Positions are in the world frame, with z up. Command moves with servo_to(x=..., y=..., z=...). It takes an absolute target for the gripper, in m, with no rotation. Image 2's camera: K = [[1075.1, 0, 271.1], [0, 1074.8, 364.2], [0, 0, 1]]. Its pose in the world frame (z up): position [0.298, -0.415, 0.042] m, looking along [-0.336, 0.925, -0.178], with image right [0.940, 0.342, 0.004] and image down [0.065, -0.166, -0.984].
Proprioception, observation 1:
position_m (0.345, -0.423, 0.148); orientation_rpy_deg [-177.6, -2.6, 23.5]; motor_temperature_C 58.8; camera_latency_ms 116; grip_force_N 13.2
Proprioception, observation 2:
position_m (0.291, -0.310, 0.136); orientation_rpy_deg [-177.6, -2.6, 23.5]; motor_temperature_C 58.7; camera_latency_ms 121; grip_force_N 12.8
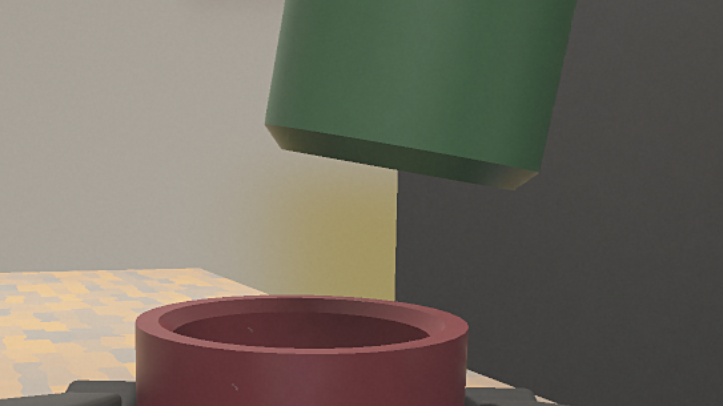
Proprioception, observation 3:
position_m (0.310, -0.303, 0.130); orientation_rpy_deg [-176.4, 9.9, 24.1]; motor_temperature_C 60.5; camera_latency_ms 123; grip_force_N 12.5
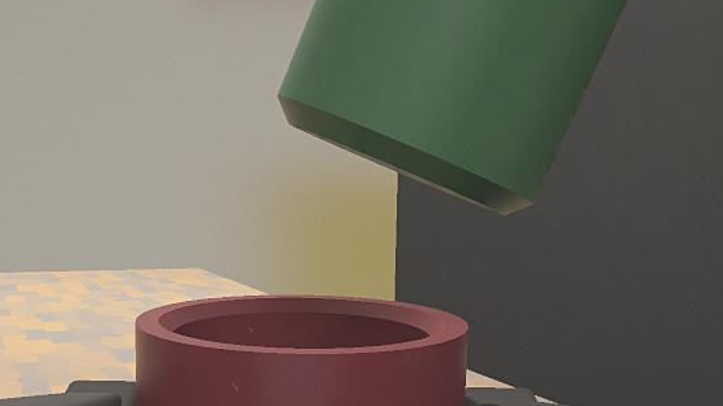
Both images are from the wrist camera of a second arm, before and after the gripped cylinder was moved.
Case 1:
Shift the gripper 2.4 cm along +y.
servo_to(x=0.310, y=-0.279, z=0.130)
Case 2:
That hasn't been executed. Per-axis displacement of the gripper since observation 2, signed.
(0.019, 0.007, -0.006)
